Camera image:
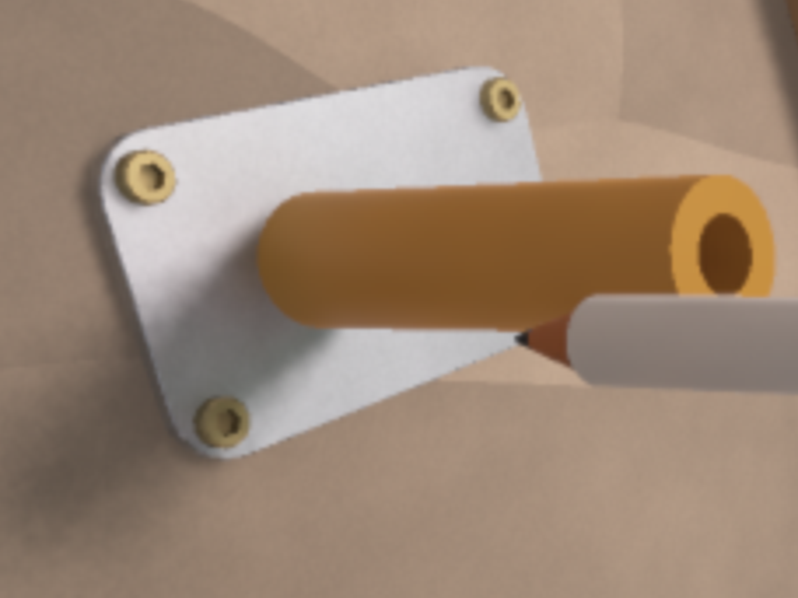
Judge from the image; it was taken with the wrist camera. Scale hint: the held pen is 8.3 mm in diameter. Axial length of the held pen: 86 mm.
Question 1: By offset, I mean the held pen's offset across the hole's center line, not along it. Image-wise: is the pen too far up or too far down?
Too far down
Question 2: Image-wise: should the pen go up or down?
Up
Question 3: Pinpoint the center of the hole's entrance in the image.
(725, 255)
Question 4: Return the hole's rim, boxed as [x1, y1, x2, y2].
[698, 213, 752, 296]
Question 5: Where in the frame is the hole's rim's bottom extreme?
(726, 296)
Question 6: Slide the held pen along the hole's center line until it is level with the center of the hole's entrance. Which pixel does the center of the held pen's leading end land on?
(488, 338)
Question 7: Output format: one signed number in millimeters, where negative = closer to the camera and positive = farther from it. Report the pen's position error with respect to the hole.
-35
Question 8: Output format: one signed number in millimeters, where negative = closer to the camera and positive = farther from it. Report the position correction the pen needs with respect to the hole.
35
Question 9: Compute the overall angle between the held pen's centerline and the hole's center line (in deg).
0.2°
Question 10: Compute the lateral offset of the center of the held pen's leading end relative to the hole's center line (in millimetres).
36 mm
